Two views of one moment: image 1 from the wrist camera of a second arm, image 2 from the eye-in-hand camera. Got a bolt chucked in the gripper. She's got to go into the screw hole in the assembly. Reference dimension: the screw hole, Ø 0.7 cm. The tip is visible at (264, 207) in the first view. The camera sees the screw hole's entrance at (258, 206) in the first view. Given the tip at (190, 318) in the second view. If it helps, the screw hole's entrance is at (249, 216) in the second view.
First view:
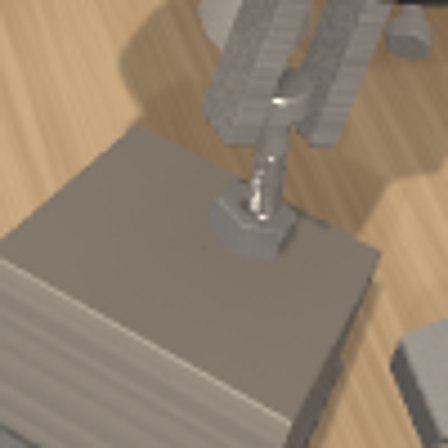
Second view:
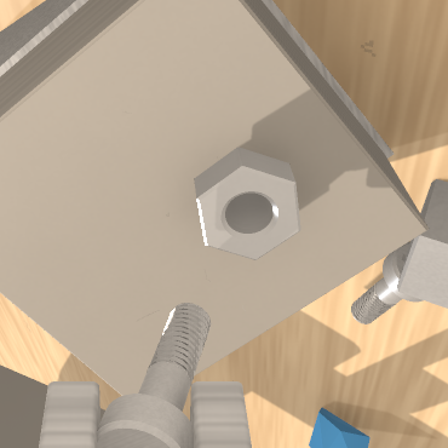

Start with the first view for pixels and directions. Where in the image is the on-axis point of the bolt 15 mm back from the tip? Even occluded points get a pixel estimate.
(273, 135)

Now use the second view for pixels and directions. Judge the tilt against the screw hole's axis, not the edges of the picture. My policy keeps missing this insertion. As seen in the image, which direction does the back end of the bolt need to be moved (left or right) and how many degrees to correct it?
Right, 16 degrees

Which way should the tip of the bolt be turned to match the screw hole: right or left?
Left

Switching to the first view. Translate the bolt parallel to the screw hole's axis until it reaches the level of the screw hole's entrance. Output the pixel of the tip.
(248, 248)

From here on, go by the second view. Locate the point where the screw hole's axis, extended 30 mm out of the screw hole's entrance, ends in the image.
(283, 363)

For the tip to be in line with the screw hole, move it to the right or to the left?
right

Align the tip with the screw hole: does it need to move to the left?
no

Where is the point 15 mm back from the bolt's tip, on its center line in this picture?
(163, 393)

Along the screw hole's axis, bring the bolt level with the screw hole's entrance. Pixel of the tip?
(188, 282)

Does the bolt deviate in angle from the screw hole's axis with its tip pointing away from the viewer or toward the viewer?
away

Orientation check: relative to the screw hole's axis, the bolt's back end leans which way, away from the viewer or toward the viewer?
toward

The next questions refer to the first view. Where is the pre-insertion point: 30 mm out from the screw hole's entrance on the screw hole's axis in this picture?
(313, 65)

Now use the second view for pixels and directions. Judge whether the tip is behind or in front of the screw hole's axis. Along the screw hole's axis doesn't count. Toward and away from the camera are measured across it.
behind

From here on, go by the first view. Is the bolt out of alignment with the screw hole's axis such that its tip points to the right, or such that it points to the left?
right

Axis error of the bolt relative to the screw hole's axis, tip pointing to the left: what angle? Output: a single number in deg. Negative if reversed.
-13
